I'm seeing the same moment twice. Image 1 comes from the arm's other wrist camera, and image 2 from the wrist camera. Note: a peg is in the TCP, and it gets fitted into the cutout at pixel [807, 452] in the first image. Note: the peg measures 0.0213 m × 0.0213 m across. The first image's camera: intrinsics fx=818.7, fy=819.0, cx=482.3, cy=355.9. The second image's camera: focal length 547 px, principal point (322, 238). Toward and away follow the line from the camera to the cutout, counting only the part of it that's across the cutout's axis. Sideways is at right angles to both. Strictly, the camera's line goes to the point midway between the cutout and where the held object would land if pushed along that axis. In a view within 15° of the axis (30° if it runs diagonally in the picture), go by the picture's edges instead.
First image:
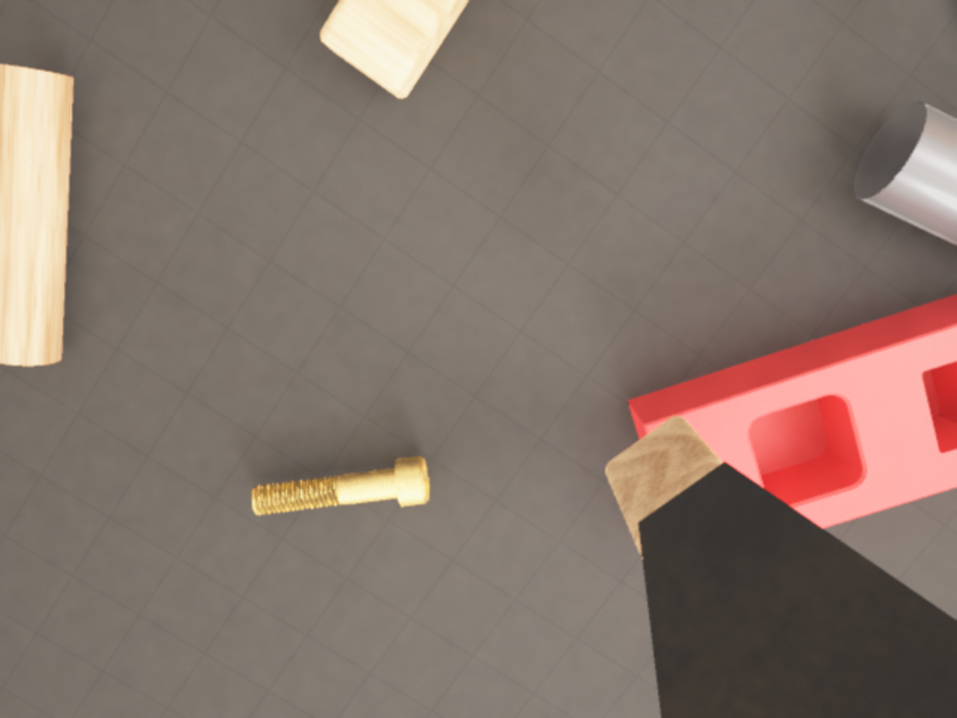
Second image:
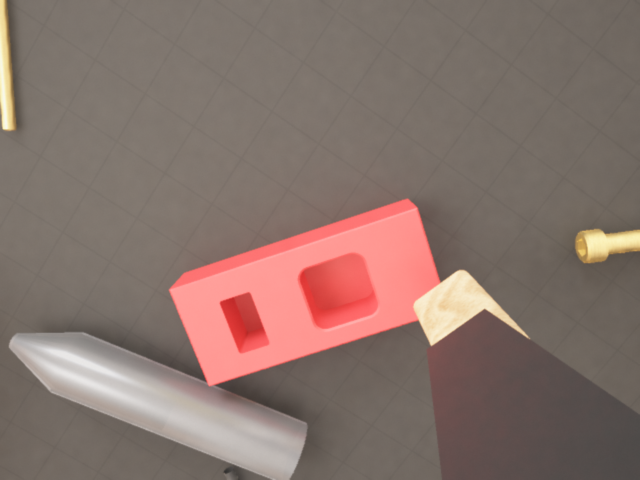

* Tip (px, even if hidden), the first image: (666, 474)
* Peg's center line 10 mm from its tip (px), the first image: (677, 490)
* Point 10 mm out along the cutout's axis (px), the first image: (824, 466)
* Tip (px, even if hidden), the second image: (454, 309)
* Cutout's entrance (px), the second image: (339, 292)
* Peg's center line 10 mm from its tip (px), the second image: (462, 320)
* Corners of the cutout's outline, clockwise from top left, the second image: (296, 272), (360, 251), (381, 312), (318, 332)
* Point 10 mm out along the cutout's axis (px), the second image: (340, 301)
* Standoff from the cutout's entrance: 16.5 mm
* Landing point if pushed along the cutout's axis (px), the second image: (443, 294)
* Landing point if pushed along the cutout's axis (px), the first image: (651, 450)

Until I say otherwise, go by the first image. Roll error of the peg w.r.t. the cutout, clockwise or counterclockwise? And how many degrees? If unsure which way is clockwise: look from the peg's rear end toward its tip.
Counterclockwise, 19°

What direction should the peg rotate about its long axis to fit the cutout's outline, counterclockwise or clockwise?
Clockwise

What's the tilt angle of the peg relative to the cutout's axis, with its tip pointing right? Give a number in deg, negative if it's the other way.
0

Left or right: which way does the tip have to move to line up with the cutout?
Right

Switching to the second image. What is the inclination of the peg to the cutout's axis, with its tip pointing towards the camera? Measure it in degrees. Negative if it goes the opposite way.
0
